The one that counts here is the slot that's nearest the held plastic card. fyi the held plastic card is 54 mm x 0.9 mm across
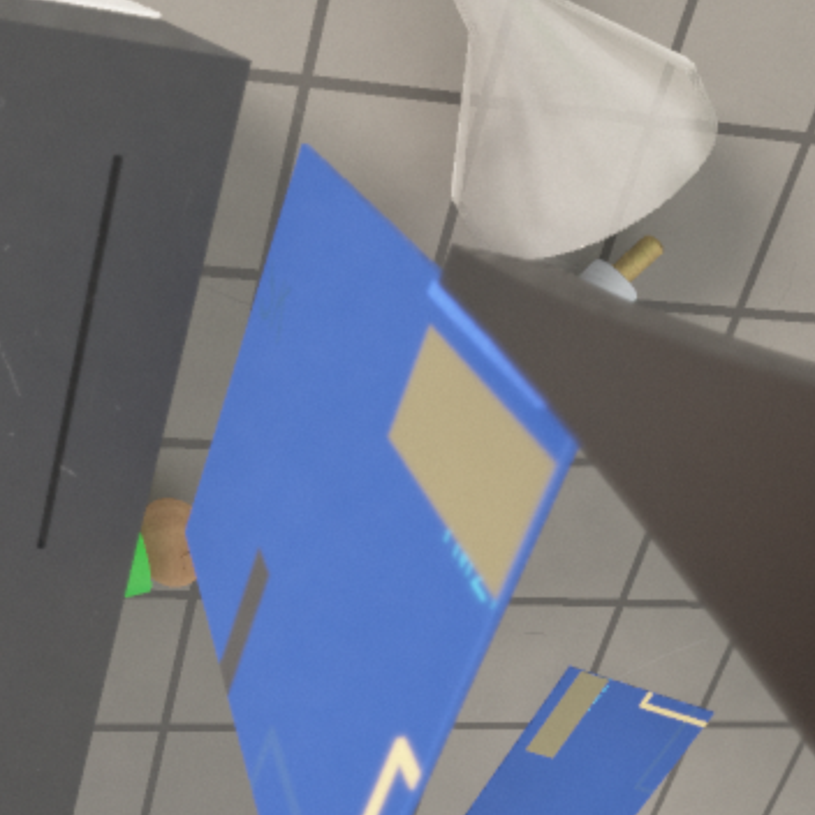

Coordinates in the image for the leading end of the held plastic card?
[242, 352]
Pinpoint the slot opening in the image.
[76, 366]
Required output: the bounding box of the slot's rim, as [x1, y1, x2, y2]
[37, 163, 121, 542]
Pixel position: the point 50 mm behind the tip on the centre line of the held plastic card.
[324, 527]
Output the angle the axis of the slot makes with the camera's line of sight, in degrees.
24.5 degrees
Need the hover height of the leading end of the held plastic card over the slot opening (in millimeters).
3.0 mm
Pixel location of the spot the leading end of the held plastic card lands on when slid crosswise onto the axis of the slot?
[81, 375]
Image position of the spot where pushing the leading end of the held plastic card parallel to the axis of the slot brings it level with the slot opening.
[234, 344]
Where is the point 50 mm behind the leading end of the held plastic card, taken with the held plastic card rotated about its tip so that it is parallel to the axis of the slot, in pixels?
[409, 531]
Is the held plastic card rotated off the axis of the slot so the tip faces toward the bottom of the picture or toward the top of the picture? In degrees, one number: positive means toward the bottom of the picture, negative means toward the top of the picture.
+0.9
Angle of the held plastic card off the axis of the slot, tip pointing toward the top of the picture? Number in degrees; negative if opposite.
-0.9
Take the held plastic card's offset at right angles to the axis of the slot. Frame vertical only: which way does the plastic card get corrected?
Toward the bottom
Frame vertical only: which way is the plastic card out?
Toward the top
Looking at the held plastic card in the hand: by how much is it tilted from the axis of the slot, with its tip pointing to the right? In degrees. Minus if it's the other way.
+9.8
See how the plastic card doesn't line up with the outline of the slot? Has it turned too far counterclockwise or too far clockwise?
clockwise
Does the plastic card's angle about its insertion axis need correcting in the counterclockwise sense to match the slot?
Yes.
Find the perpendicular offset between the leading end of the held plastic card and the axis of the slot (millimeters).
21.5 mm
